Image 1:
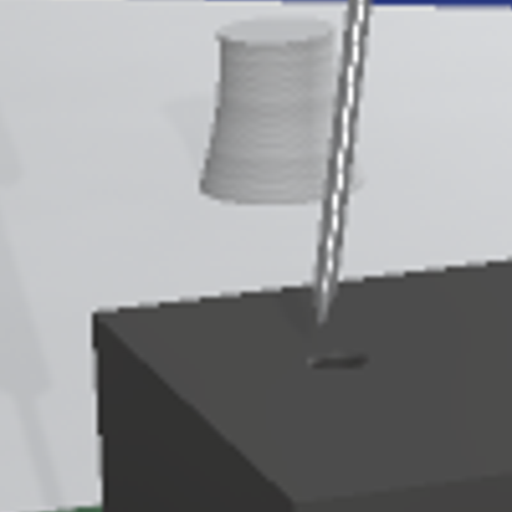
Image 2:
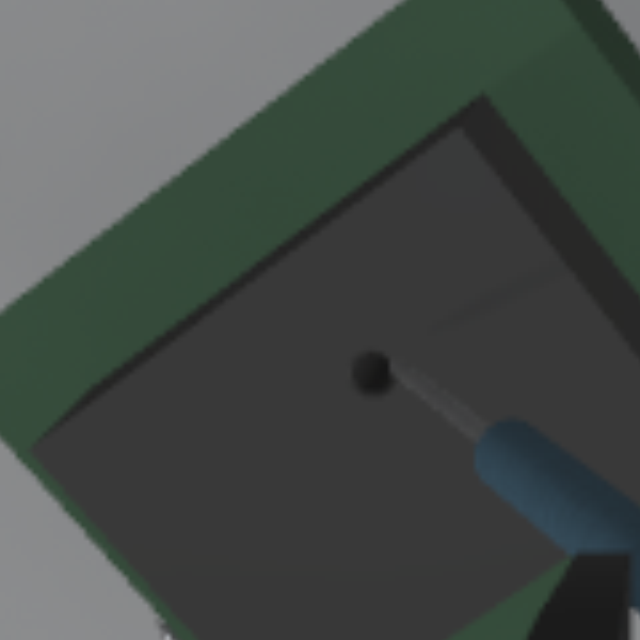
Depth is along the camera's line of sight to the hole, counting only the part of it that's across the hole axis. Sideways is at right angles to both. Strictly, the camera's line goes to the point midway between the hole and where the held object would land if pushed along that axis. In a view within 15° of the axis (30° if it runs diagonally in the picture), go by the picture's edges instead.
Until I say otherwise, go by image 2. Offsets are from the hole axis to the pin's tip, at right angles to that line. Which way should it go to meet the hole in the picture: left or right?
Left
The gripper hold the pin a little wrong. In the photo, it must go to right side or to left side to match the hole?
Left side
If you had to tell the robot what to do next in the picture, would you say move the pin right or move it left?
I'd say move it left.
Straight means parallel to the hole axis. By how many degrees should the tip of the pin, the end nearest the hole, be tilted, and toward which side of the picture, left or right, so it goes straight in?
24° to the right
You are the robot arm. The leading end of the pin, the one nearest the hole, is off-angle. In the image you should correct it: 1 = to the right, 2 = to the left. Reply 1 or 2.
1
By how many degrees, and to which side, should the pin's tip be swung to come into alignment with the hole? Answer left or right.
24 degrees, right
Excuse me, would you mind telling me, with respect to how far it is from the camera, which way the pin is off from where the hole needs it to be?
Too near the camera
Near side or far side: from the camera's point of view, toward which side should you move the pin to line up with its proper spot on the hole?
Far side
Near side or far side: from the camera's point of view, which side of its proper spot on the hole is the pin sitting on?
Near side
